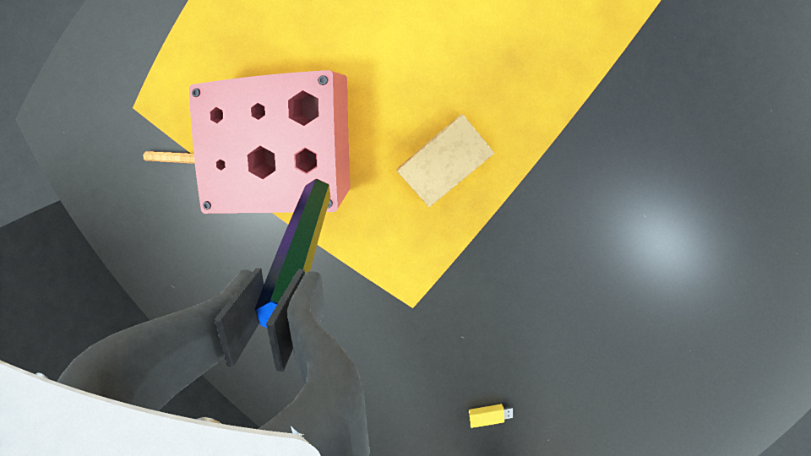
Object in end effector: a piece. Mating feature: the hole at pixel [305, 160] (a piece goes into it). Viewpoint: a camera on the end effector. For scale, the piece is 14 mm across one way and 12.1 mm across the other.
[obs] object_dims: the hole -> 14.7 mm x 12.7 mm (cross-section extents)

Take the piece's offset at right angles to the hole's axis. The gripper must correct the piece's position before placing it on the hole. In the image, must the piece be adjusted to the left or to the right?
To the left
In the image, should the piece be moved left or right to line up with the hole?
Left
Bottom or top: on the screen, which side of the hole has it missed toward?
bottom
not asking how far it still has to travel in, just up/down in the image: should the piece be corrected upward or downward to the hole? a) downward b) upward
b
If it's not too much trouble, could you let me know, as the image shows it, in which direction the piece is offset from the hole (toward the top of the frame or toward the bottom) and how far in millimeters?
Toward the bottom of the frame, 10.0 mm
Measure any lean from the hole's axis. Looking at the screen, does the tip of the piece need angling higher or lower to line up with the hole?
Lower
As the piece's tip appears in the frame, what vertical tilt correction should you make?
Tip tilted down
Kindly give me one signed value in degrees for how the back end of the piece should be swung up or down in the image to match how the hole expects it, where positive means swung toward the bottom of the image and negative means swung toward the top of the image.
-12°
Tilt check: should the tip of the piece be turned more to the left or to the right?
right
